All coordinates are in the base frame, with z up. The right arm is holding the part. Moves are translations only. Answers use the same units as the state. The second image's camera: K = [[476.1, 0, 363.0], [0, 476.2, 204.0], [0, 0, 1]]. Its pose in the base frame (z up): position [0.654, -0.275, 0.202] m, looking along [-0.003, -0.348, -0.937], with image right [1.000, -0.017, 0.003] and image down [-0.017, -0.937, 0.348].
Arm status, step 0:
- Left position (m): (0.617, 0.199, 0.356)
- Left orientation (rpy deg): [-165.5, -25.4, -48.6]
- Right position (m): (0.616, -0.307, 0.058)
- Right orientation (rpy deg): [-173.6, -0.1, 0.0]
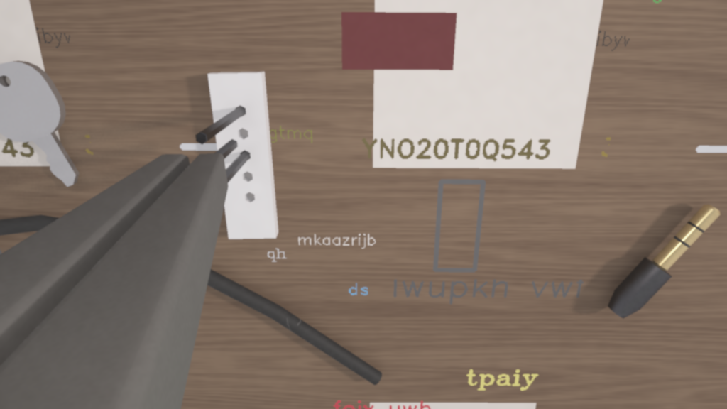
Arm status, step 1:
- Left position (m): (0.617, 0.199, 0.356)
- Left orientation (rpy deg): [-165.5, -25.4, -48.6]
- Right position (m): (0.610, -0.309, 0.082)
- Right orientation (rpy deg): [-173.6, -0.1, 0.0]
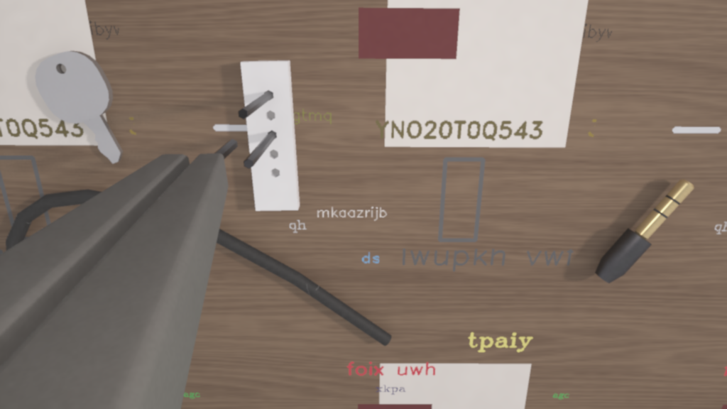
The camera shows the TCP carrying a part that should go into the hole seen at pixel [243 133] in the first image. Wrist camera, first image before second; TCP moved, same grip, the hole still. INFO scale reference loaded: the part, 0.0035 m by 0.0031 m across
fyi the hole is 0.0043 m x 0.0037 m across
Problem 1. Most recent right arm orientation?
[-173.6, -0.1, 0.0]
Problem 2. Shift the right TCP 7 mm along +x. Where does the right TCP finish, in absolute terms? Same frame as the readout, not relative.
(0.617, -0.309, 0.082)
